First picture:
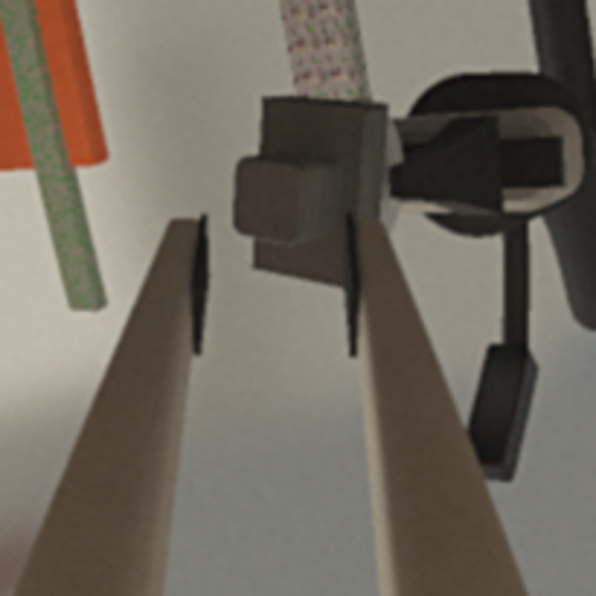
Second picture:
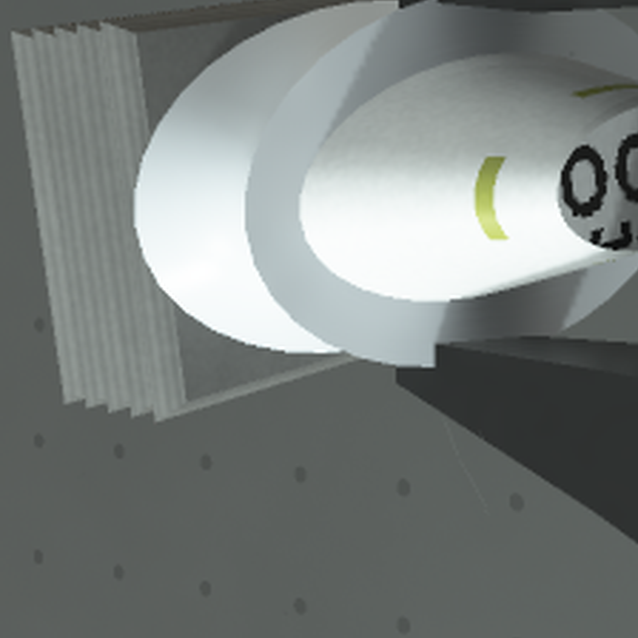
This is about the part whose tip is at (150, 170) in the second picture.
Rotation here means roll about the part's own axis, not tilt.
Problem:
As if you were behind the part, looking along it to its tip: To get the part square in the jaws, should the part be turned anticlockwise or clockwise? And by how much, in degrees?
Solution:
10° clockwise

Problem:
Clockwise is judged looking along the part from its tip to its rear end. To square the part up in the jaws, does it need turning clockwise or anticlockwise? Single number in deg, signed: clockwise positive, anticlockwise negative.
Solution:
-10

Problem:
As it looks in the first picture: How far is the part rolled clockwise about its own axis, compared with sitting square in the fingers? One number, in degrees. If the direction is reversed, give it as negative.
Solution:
+10

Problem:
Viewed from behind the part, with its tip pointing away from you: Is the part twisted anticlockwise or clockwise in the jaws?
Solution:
Anticlockwise
